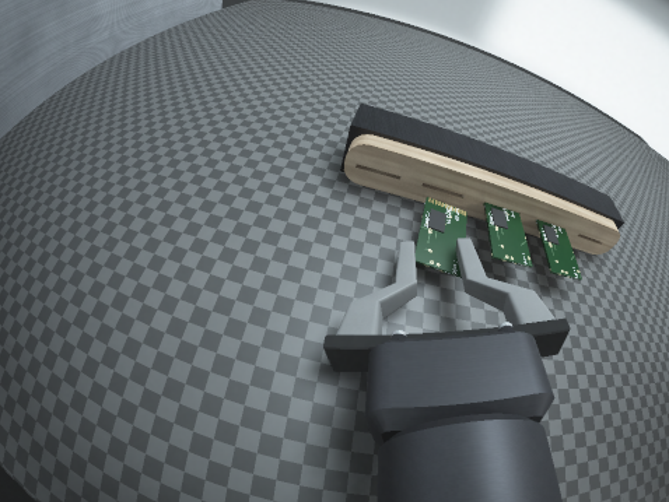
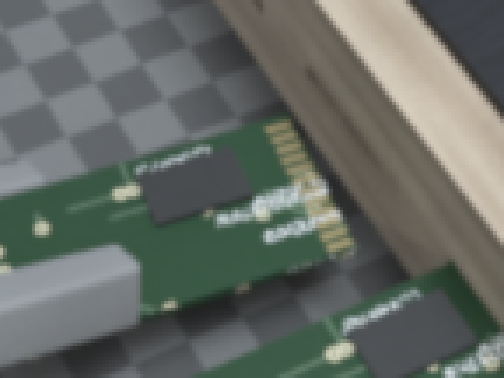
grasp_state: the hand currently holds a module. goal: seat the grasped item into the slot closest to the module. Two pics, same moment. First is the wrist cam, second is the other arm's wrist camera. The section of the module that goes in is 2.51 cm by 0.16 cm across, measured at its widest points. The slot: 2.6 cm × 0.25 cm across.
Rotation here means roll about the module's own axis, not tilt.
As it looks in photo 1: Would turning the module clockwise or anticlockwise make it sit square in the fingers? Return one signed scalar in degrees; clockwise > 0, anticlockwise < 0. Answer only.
-21
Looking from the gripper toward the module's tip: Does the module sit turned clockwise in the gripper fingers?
yes
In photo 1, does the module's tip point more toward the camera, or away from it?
away
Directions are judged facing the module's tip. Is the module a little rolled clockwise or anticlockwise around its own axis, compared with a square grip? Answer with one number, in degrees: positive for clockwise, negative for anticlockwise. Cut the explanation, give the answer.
-21
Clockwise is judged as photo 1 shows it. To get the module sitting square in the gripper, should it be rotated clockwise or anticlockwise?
anticlockwise
